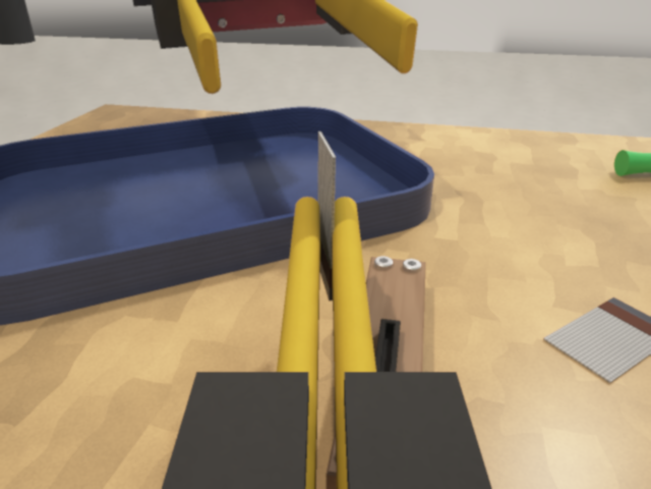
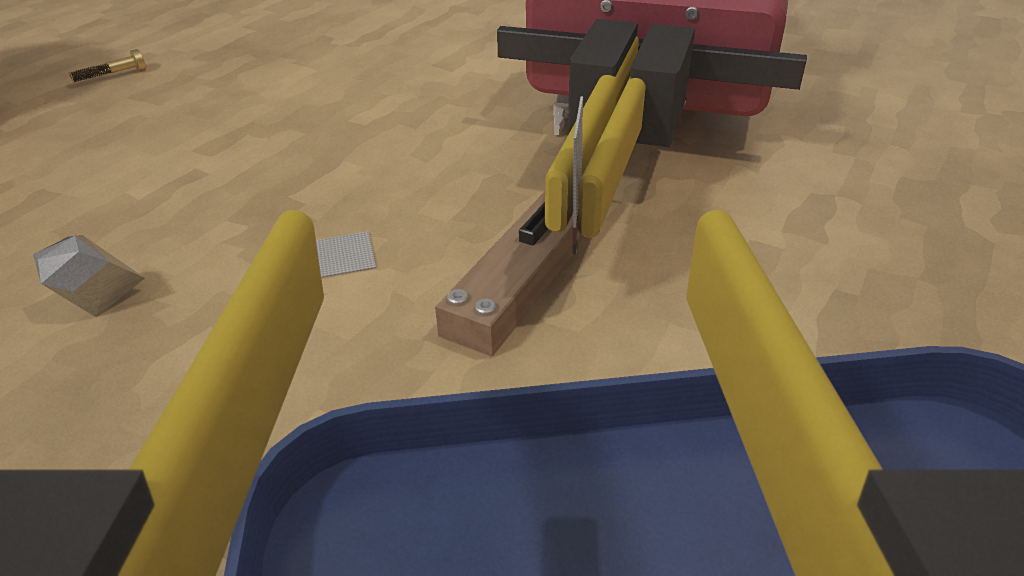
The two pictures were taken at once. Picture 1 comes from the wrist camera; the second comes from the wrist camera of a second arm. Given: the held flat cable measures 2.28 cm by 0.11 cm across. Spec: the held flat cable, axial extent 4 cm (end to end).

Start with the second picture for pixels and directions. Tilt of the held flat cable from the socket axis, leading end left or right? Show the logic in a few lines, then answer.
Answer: Leading end at (577, 230)
30 mm back along its center line: (578, 147)
If it were straight, that would be at (581, 144)
The difference has a component of 3.1 px left
At about 3.51 px/mm, that's 3.1 / 3.51 = 0.9 mm
Its top leans asin(0.9 / 30) = 2° that way, so its leading end points right
Answer: right

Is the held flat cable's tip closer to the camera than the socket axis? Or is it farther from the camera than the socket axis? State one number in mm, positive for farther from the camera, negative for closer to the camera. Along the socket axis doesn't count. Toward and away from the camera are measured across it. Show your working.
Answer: The second picture: leading end at (577, 230), socket at (544, 211)
The first picture: leading end at (324, 279), socket at (387, 351)
Let g be the gap along the axis, d the offset away from the second picture's camera, and s the offset to the right in the second picture
s ≈ 11.0 mm
In the second picture it looks -5.9 mm out along the axis: 0.83 g + 0.55 d - 0.01 s = -5.9
In the first picture it looks 18.4 mm out along the axis: 0.74 g - 0.62 d - 0.27 s = 18.4
Solving: g = 8.9 mm, d = -23.9 mm
Answer: -23.9

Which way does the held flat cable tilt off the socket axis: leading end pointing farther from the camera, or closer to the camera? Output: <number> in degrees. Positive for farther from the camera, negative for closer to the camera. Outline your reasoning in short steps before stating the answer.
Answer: If it were straight, the held flat cable would be seen about 55° from end-on
It's seen about 52° from end-on
Its top leans 55 - 52 = 3° closer to the camera, so its leading end points farther from the camera
Answer: +3

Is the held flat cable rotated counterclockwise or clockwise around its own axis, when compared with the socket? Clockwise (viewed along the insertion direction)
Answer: counterclockwise

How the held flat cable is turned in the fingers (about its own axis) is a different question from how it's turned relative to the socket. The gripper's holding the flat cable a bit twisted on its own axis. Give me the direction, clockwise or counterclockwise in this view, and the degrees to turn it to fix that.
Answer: Clockwise, 9°

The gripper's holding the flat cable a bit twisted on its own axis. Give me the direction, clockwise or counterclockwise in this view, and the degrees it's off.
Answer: Counterclockwise, 9°
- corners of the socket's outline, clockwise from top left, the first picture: (386, 321), (394, 322), (387, 385), (378, 384)
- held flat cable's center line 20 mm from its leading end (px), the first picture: (325, 215)
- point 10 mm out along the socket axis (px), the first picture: (389, 321)
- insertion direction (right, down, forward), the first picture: [0.00, 0.86, 0.51]
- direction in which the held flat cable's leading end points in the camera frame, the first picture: [-0.02, 0.89, 0.46]
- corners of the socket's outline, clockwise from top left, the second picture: (556, 193), (562, 195), (531, 229), (524, 228)
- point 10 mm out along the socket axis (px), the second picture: (544, 186)
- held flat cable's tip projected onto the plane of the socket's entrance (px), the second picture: (576, 253)
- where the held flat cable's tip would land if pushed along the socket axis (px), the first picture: (324, 303)

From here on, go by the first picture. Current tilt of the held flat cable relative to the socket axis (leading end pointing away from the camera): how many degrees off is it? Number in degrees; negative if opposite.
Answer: -3

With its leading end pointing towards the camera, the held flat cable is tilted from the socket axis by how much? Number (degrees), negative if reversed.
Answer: +3
